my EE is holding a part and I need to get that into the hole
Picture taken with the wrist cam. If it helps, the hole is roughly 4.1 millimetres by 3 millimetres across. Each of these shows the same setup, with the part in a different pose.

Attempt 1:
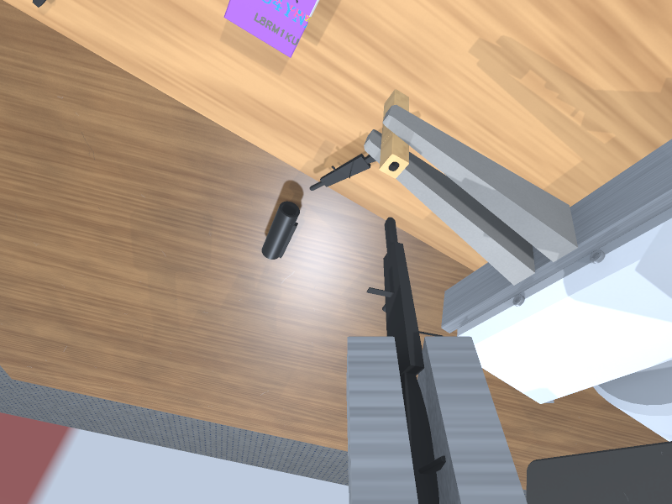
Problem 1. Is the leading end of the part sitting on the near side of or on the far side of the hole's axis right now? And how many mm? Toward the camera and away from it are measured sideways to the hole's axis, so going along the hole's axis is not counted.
1 mm to the far side
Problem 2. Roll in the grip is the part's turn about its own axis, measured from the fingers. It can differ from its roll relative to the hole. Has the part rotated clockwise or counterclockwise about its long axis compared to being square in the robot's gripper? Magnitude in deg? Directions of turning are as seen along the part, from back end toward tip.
19° clockwise
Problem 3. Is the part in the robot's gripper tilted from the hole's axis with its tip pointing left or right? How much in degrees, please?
6° left
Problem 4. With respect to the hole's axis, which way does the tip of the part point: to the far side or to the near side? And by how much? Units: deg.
1° to the near side

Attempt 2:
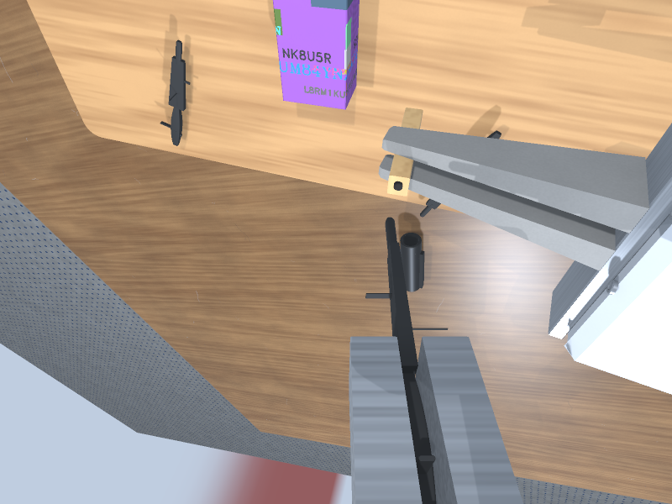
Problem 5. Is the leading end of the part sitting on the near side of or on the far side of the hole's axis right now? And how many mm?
4 mm to the near side
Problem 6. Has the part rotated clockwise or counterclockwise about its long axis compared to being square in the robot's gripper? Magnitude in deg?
0°
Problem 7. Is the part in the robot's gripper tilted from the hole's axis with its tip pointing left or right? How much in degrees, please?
13° left

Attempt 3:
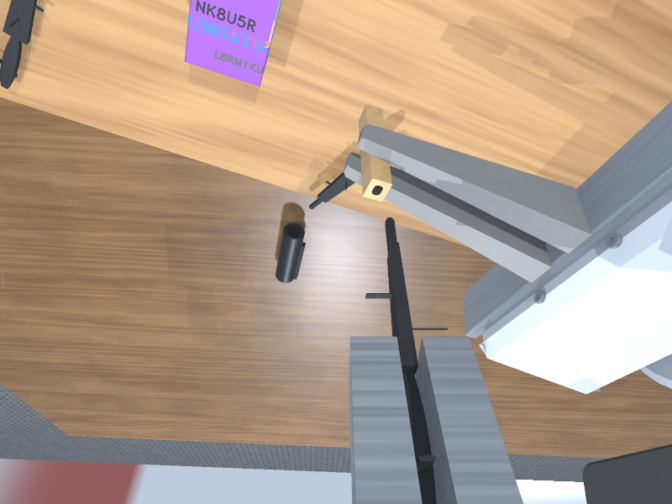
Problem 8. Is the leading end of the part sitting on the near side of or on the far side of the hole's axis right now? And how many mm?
2 mm to the far side
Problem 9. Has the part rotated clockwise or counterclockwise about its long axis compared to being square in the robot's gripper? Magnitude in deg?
0°
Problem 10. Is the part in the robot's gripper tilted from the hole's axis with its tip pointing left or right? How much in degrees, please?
0°
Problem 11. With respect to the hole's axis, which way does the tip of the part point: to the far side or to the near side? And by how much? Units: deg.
0°

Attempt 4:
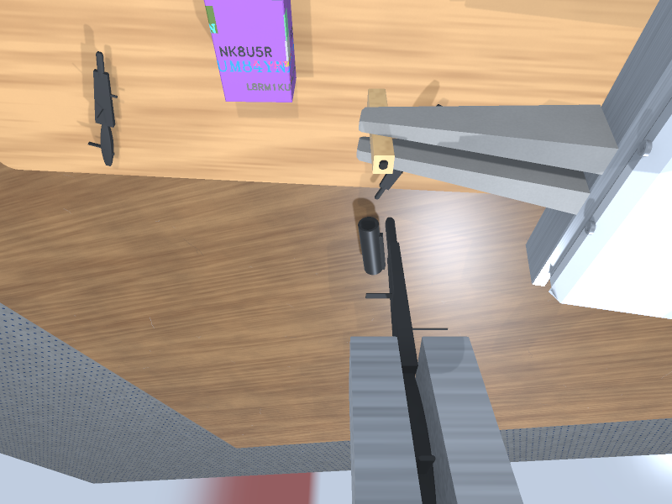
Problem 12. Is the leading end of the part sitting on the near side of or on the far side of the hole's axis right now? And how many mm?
0 mm
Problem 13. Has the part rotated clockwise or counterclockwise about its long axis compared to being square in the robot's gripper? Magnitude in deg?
0°
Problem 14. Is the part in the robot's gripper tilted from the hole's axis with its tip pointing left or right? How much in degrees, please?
0°
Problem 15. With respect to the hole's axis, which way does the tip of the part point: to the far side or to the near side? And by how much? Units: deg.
0°

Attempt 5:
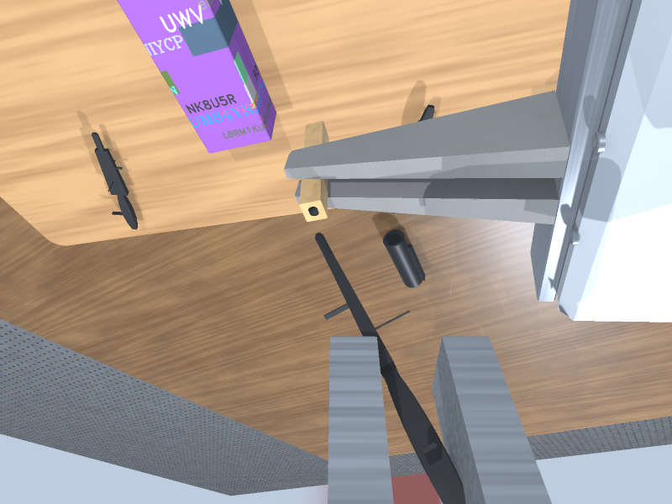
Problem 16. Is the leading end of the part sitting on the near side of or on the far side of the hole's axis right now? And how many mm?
2 mm to the far side
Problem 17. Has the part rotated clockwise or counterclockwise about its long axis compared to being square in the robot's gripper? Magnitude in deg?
18° counterclockwise
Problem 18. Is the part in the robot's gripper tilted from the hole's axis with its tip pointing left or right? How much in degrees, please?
21° left
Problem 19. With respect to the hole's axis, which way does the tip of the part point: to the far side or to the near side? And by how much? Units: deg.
6° to the far side

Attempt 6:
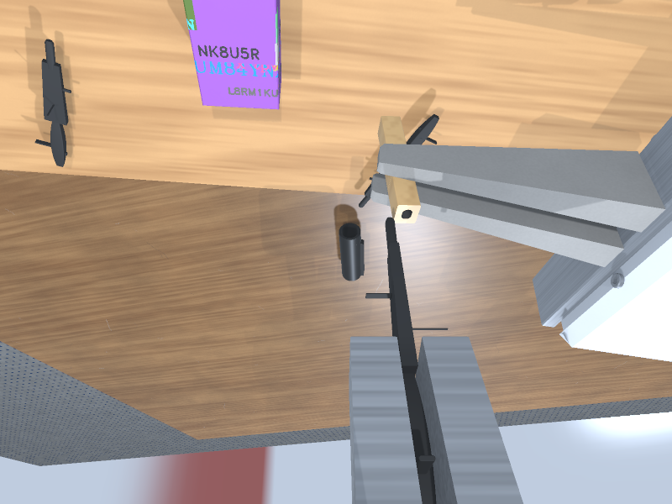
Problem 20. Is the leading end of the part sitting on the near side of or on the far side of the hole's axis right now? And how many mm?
1 mm to the far side
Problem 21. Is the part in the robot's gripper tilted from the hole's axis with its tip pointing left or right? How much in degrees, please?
2° right
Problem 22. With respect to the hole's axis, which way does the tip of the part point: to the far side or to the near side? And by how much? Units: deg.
4° to the far side

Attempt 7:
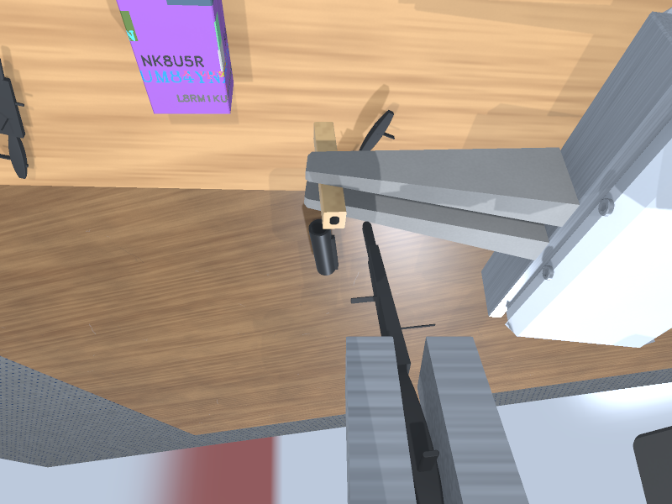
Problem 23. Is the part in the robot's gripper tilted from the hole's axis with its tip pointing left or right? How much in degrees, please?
2° left
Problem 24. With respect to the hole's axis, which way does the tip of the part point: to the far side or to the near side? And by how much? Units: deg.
7° to the far side

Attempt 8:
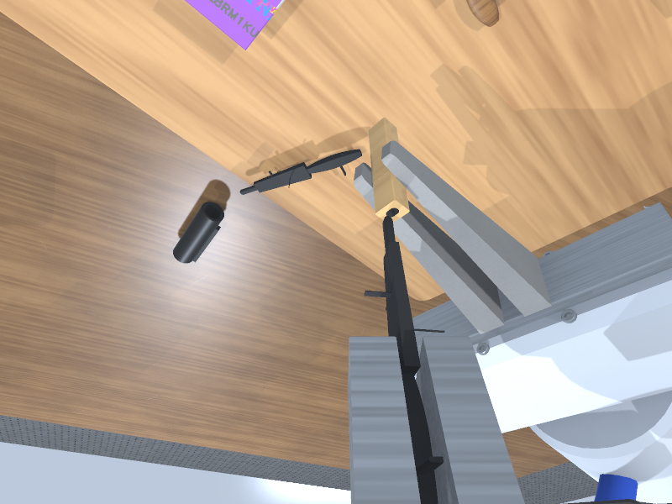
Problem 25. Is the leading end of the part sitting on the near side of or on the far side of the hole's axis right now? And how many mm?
1 mm to the far side
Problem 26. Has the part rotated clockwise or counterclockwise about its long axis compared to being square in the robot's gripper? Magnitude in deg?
9° clockwise
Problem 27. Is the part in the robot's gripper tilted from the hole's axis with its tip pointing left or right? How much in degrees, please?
0°
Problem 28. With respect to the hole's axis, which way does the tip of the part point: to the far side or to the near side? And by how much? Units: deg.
1° to the near side
